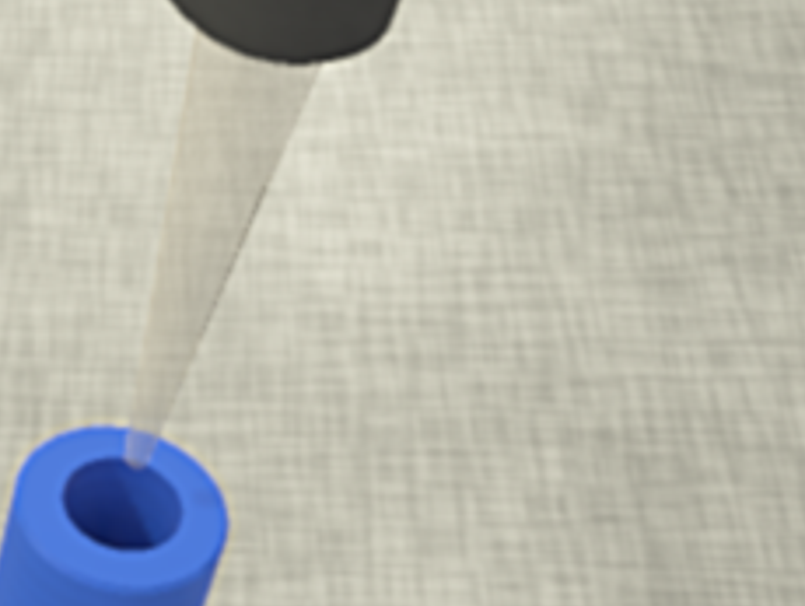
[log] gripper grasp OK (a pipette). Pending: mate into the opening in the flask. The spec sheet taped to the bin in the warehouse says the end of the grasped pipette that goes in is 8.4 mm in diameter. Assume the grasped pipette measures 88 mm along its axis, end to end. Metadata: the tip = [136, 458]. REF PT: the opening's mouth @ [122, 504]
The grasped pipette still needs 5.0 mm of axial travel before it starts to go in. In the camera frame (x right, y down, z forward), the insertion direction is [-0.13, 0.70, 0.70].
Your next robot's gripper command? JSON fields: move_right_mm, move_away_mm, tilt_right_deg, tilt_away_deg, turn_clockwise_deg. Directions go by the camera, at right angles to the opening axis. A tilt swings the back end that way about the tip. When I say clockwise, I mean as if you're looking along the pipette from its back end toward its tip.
{"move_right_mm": 0.0, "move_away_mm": 0.0, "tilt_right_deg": 0, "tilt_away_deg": 0, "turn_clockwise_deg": 0}
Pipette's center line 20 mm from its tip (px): [195, 257]
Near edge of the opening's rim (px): [109, 548]
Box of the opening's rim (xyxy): [61, 457, 182, 552]
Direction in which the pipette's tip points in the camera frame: [-0.13, 0.69, 0.71]
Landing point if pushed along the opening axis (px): [123, 504]
